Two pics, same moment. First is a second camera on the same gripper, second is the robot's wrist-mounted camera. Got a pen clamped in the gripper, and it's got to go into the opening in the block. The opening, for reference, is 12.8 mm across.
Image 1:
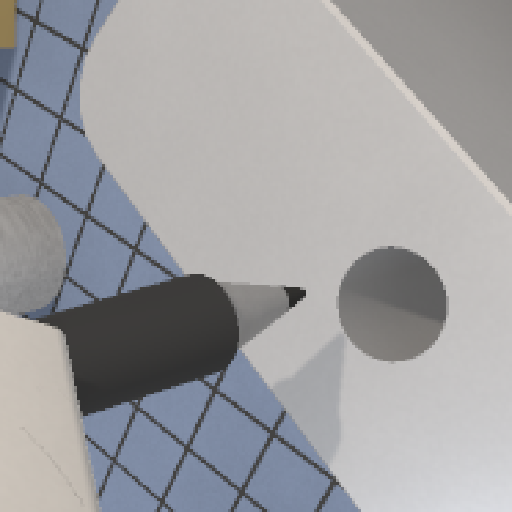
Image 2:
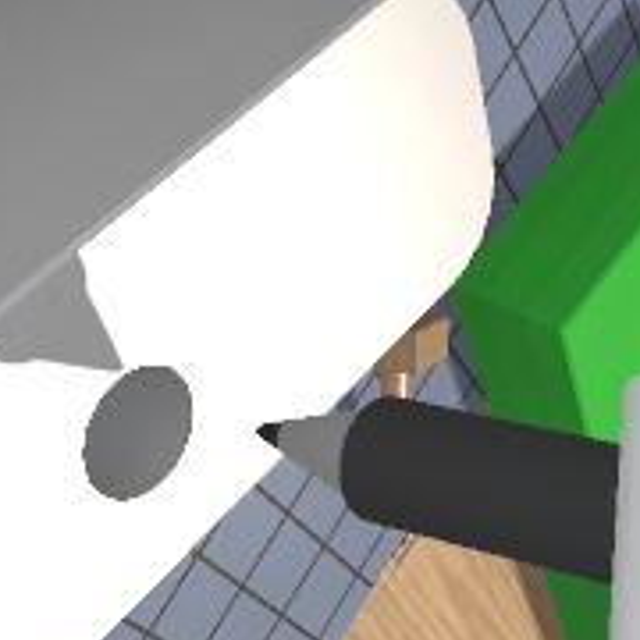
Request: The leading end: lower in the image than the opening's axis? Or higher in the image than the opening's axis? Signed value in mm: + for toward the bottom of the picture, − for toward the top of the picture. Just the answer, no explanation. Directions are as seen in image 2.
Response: -4.7
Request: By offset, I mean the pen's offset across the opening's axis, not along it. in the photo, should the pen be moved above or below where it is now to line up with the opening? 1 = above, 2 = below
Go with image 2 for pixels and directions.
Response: 2
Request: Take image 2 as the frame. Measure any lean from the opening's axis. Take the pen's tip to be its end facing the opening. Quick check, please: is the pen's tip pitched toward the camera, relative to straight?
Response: No
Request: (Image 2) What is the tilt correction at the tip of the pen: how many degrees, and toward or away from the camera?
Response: 8° toward the camera
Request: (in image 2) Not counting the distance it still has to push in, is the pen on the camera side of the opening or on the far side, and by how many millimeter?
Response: On the far side, 1.4 mm.
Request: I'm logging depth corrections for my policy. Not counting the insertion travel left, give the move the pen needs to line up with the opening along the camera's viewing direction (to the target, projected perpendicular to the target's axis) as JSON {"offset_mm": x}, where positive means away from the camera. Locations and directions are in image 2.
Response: {"offset_mm": -1.4}
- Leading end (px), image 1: (302, 293)
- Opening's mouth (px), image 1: (390, 305)
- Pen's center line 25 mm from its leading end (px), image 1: (114, 350)
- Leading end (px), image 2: (260, 430)
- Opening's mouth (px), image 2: (140, 433)
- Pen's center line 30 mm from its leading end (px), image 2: (544, 497)
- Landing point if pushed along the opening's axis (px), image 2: (172, 390)
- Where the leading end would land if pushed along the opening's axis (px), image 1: (357, 279)
